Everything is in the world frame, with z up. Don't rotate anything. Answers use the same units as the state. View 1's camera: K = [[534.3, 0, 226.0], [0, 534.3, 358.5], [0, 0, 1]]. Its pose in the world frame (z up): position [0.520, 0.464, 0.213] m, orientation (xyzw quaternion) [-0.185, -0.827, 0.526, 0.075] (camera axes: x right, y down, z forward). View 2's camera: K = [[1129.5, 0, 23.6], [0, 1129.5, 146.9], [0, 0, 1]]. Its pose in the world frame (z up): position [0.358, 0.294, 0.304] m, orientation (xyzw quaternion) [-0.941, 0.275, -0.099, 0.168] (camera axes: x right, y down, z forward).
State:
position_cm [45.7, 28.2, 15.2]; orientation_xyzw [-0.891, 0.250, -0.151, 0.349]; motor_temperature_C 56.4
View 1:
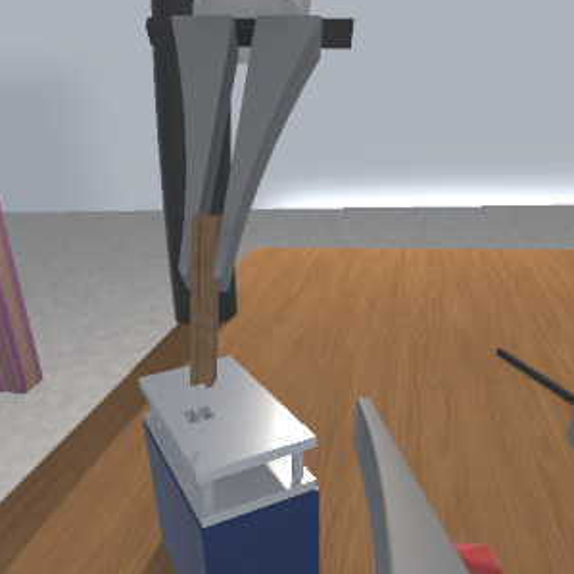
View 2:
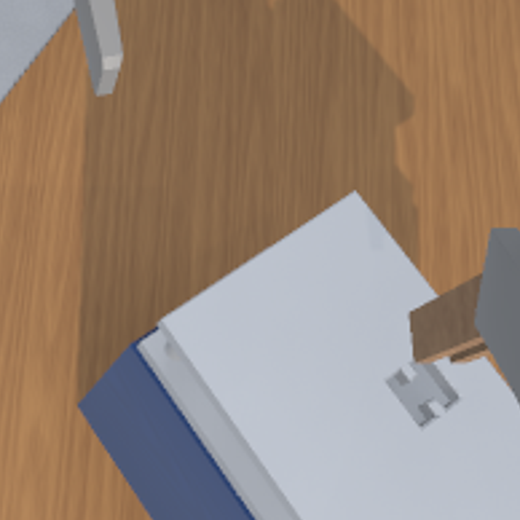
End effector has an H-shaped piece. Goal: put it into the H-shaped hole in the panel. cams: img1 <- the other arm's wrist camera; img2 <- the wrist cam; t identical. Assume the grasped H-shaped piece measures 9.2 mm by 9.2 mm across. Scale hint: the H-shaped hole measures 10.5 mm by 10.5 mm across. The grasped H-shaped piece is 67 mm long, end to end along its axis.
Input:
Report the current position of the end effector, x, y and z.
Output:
[45.7, 28.2, 15.2]
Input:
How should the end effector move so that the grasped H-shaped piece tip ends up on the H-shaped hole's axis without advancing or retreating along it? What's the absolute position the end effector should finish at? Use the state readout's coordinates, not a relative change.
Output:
[45.8, 27.4, 15.2]
